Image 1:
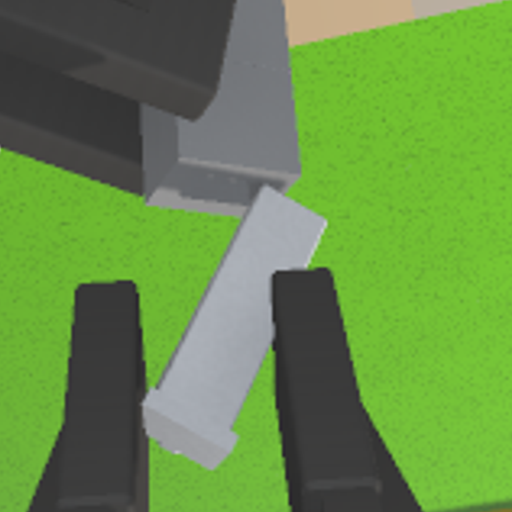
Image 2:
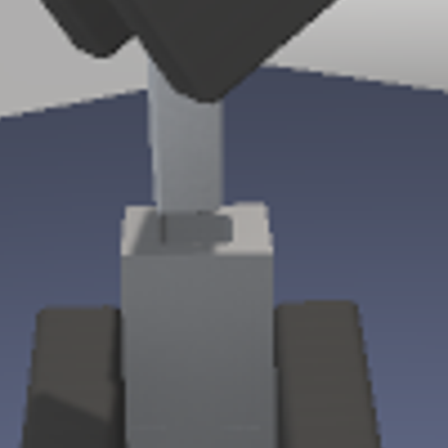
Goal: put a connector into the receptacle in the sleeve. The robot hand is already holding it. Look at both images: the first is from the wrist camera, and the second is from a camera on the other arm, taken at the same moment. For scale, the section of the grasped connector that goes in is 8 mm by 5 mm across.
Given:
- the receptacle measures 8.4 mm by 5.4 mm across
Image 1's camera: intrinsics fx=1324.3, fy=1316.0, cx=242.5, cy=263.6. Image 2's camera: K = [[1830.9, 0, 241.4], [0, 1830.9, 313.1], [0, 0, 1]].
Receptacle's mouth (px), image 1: (222, 190)
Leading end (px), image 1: (288, 211)
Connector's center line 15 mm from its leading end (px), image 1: (236, 318)
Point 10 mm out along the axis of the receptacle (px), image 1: (228, 275)
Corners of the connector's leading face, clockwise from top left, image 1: (264, 181), (329, 219), (311, 240), (248, 204)
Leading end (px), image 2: (186, 179)
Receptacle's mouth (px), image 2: (196, 228)
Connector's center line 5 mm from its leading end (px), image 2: (184, 129)
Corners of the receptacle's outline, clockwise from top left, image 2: (160, 215), (231, 213), (234, 243), (158, 244)
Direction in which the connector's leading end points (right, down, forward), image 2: [0.00, 0.70, 0.72]
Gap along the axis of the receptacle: 0.20 cm
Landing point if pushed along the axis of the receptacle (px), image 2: (187, 204)
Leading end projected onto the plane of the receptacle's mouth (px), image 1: (287, 195)
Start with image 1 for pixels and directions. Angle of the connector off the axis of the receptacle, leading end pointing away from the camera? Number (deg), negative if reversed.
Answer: 13
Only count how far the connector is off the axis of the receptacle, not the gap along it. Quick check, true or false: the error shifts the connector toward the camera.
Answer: False
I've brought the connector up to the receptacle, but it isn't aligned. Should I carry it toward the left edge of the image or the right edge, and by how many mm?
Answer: The left edge, 6.9 mm
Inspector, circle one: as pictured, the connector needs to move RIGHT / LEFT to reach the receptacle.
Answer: Left
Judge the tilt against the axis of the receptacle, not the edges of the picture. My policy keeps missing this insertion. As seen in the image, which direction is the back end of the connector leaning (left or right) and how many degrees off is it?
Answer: Left, 25 degrees
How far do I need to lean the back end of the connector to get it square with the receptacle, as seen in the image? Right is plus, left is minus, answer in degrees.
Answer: 25°
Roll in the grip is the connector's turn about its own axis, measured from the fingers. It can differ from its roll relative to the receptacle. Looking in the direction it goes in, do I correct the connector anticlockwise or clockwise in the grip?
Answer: anticlockwise
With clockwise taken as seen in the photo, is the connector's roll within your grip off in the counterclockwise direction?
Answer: No
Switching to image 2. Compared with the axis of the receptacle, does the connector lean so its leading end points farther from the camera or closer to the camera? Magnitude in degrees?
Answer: 28 degrees farther
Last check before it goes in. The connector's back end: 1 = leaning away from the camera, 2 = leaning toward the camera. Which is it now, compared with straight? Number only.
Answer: 2
